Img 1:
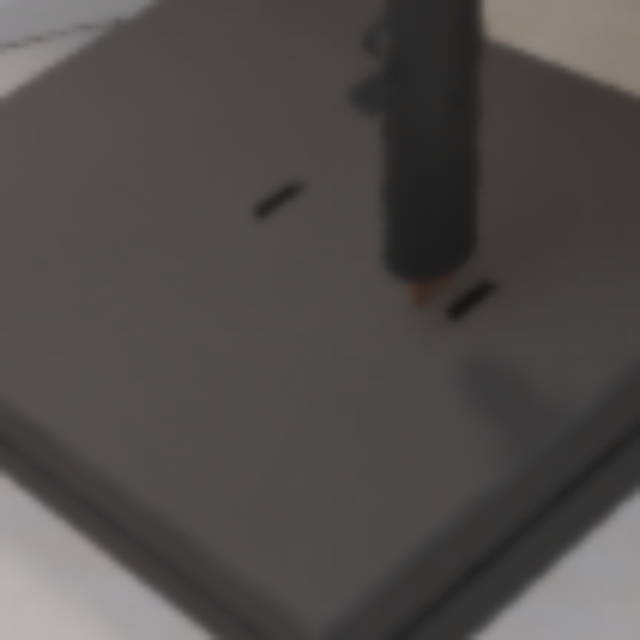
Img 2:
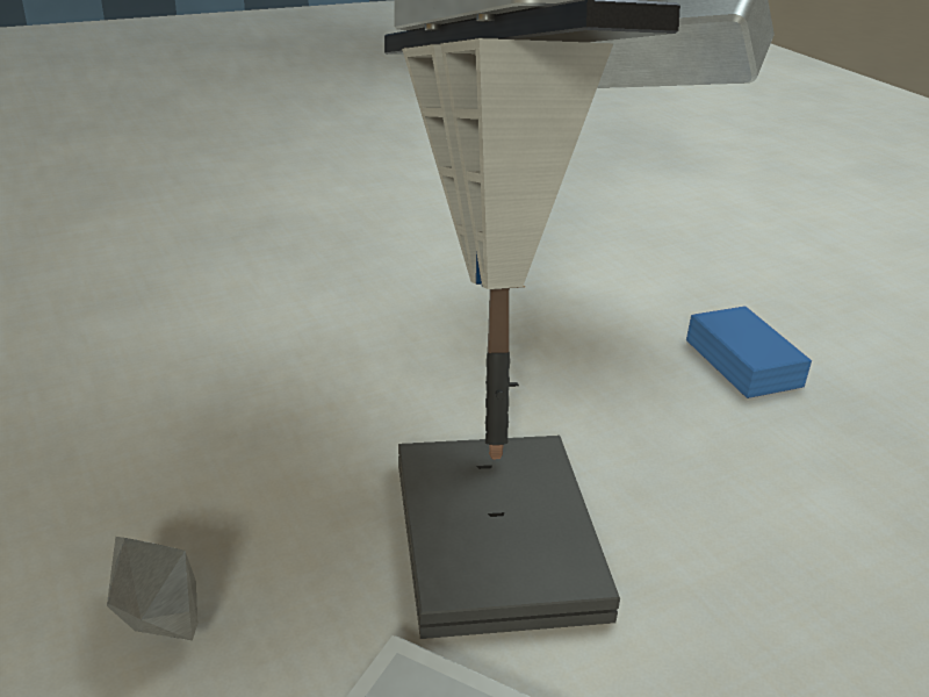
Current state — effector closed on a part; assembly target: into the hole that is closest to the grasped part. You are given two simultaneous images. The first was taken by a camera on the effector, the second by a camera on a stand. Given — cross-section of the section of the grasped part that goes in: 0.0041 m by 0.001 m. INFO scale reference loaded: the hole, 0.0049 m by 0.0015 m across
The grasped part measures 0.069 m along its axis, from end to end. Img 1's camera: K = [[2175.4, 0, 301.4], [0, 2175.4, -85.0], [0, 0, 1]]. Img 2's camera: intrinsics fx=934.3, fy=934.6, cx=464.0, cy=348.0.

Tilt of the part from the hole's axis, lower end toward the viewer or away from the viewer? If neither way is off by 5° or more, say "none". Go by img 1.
away
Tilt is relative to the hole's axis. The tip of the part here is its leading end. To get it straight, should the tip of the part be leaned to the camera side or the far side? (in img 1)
Lean it 15° to the camera side.
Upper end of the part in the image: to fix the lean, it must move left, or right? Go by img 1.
left
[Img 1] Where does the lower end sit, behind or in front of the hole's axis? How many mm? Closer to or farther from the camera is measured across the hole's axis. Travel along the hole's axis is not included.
in front, 2 mm
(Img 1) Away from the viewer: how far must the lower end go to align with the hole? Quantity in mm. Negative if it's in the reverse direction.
2
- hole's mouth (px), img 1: (470, 299)
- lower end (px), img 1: (429, 296)
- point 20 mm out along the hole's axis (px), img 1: (409, 50)
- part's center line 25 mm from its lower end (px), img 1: (433, 21)
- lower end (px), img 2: (496, 458)
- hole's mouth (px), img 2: (484, 467)
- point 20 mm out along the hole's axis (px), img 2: (488, 411)
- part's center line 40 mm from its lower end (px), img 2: (498, 324)
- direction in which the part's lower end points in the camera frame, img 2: [-0.01, 0.97, 0.26]
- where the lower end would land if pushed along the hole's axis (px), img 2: (495, 466)
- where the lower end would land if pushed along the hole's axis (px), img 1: (437, 328)
